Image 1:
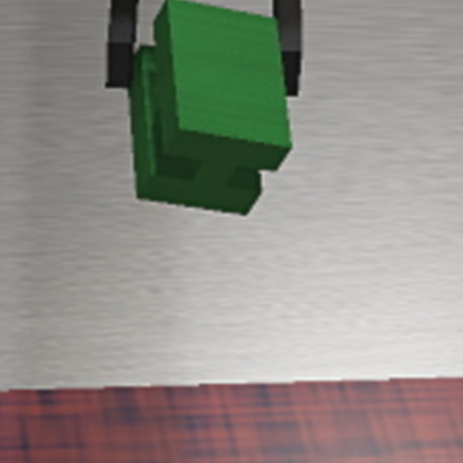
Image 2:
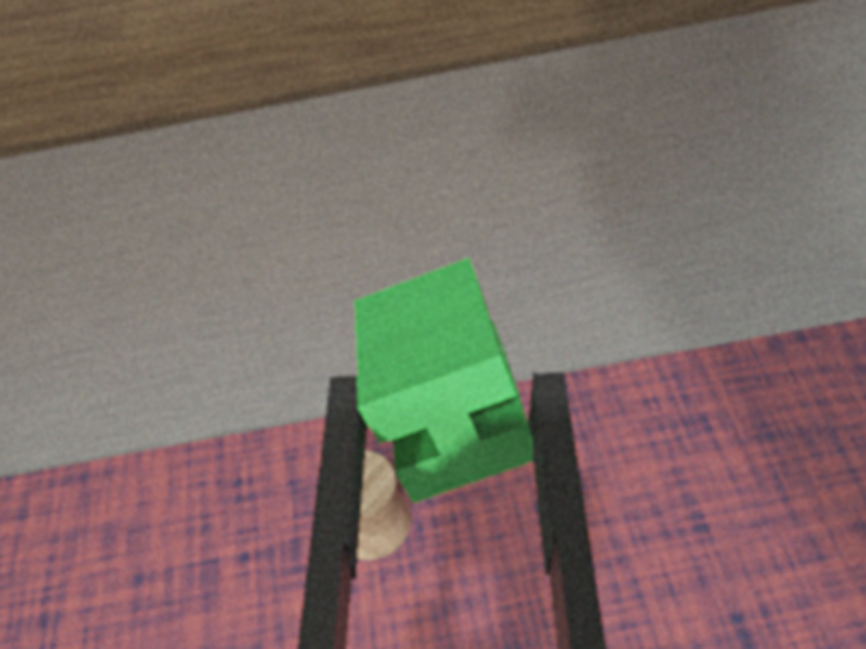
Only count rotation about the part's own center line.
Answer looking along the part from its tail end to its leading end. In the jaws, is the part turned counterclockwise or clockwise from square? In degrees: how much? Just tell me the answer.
19° counterclockwise
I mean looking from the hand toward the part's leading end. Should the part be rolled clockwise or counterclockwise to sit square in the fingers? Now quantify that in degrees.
19° clockwise
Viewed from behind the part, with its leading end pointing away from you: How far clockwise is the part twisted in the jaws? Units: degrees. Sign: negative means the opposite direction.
-19
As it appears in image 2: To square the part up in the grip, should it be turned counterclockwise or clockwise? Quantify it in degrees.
19° clockwise
